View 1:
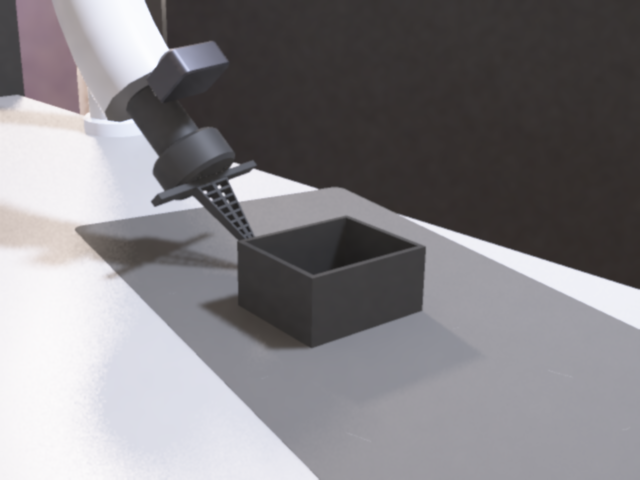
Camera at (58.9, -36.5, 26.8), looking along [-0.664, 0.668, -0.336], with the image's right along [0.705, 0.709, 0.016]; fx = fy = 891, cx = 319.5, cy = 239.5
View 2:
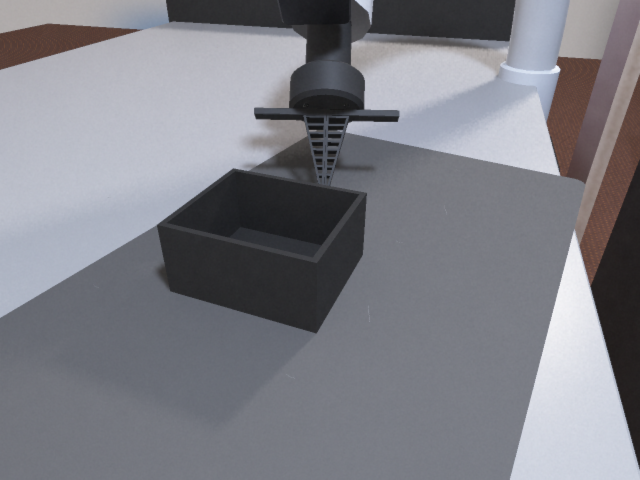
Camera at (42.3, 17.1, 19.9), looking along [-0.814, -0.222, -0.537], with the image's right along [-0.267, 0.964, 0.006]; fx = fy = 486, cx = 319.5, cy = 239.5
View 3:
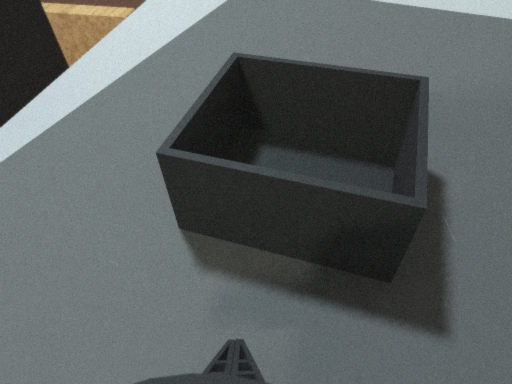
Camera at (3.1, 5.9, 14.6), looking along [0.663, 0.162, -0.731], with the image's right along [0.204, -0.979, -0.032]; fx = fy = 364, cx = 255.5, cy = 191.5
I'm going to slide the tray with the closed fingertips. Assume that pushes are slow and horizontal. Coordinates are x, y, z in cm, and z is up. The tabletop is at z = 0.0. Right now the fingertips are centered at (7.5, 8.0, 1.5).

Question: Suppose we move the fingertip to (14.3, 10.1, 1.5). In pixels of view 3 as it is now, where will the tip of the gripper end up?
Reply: (226, 199)

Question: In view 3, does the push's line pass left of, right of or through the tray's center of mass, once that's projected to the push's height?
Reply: Left of it

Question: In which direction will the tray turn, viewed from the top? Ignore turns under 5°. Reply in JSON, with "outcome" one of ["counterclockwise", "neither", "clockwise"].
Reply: {"outcome": "clockwise"}

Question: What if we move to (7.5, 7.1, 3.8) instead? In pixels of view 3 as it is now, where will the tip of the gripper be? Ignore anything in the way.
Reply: (259, 324)
